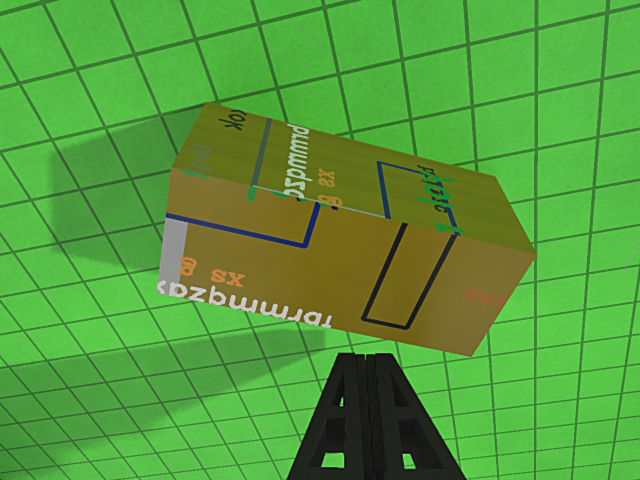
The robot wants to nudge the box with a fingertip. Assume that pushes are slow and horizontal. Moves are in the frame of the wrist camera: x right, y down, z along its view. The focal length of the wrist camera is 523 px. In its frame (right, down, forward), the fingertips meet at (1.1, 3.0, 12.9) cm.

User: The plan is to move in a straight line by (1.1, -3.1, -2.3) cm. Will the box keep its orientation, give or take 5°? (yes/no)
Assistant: no

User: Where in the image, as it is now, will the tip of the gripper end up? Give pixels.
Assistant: (428, 234)

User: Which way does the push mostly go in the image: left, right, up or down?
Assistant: up

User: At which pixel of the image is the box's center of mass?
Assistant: (339, 229)
